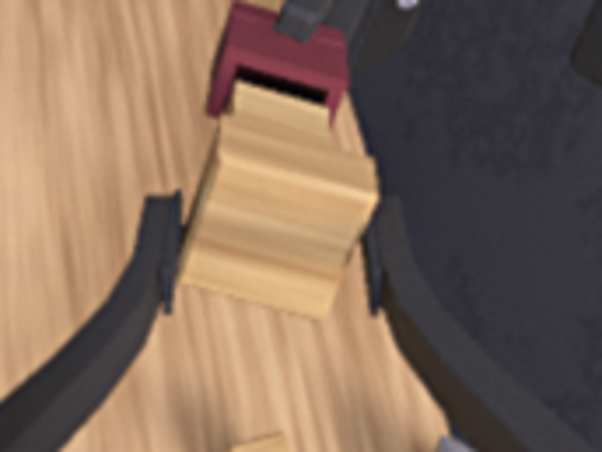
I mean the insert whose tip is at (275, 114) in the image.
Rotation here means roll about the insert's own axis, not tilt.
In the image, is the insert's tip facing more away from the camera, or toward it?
Away

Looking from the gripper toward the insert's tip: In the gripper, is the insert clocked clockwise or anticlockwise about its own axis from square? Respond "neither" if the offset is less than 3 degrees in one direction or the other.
Clockwise
